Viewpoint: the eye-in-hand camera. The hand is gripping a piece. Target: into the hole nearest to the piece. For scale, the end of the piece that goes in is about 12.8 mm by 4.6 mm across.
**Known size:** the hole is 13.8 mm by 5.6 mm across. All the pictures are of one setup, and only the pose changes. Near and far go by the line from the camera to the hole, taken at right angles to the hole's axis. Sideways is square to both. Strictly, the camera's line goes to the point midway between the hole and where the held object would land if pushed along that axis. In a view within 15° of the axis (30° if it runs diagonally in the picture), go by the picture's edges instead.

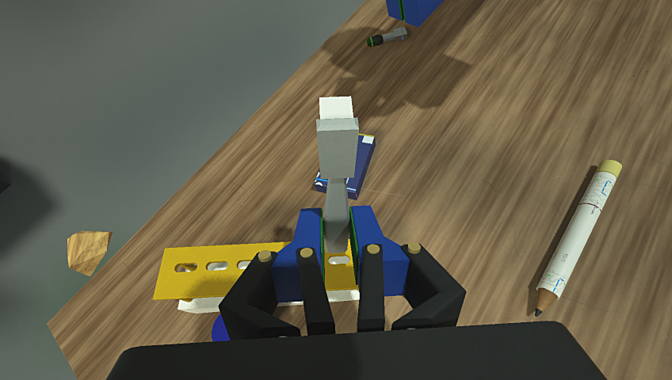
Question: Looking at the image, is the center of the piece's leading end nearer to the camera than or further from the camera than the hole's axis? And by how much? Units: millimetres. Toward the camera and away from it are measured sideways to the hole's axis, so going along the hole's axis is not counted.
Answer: 1.4 mm further
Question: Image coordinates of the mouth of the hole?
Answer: (339, 259)
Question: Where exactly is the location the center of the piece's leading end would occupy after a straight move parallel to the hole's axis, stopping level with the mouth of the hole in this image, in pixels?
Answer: (336, 257)

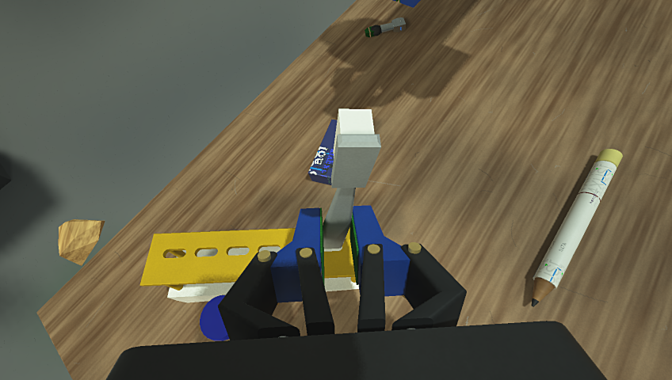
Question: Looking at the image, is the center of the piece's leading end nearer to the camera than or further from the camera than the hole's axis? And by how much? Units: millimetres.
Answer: 1.6 mm nearer
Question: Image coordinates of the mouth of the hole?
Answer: (331, 246)
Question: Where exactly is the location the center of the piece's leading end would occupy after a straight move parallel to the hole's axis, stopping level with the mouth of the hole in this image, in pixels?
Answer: (331, 249)

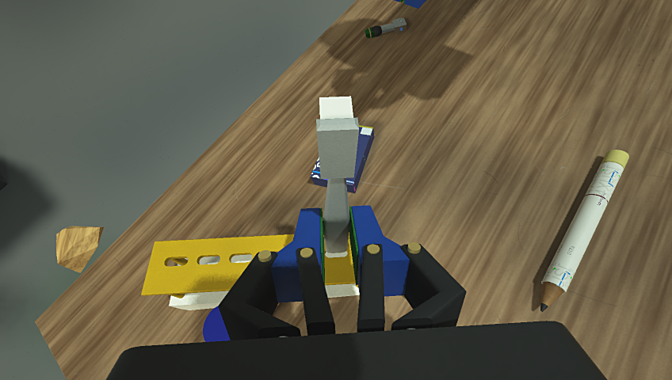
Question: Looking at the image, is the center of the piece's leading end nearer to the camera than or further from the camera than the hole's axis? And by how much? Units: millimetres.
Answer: 0.0 mm
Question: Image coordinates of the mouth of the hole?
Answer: (336, 252)
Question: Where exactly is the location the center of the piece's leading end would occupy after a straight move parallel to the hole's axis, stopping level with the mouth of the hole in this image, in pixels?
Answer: (336, 252)

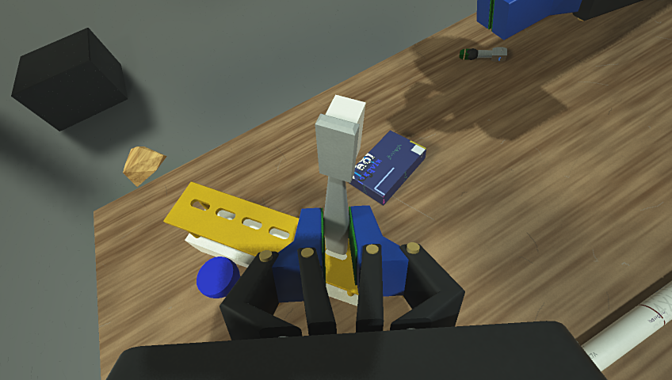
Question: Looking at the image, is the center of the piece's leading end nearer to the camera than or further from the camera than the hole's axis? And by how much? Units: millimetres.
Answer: 0.0 mm
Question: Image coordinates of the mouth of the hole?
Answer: (336, 253)
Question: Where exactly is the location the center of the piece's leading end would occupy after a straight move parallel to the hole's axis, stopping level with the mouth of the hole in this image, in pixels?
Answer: (336, 253)

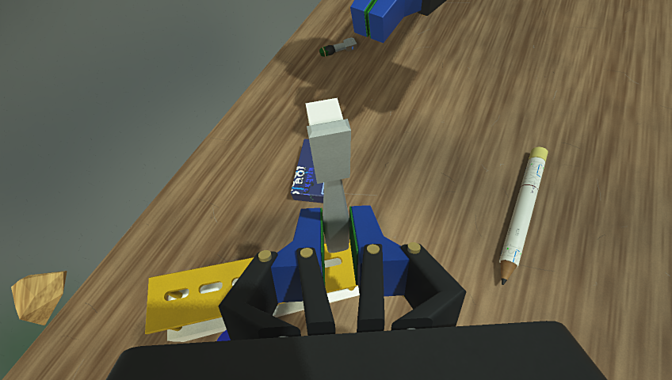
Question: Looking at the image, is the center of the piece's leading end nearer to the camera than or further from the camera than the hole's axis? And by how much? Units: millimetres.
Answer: 0.9 mm further
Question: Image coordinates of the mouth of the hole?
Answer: (332, 261)
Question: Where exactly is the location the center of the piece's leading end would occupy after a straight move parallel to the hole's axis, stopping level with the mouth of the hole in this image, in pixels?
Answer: (334, 261)

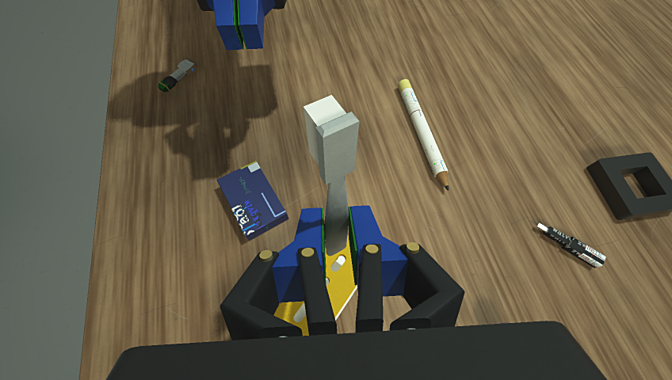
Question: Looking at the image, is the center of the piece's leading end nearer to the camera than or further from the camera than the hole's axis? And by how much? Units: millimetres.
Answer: 3.4 mm nearer
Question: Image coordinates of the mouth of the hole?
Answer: (338, 262)
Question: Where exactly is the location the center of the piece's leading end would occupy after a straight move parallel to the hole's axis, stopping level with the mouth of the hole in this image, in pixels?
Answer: (331, 265)
